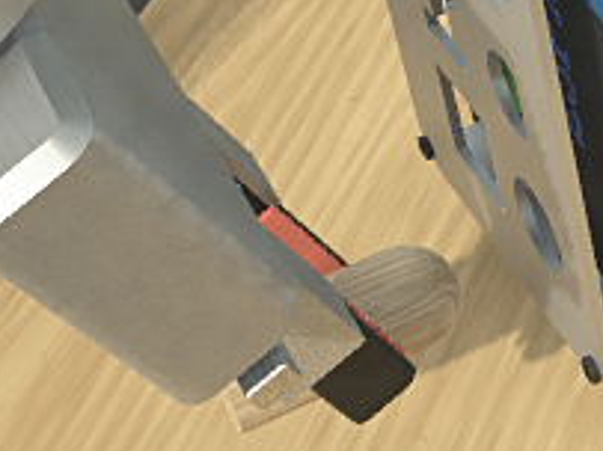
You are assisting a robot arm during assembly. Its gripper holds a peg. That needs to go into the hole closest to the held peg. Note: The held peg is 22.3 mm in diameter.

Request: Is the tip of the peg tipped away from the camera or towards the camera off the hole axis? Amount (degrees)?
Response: 0 deg
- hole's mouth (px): (537, 226)
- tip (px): (454, 276)
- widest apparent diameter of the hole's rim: 107 px
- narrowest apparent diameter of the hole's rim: 24 px
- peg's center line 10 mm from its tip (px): (410, 296)
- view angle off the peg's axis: 80 deg
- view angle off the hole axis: 77 deg
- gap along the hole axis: 19.4 mm
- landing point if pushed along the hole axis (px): (538, 238)
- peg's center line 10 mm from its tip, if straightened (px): (410, 296)
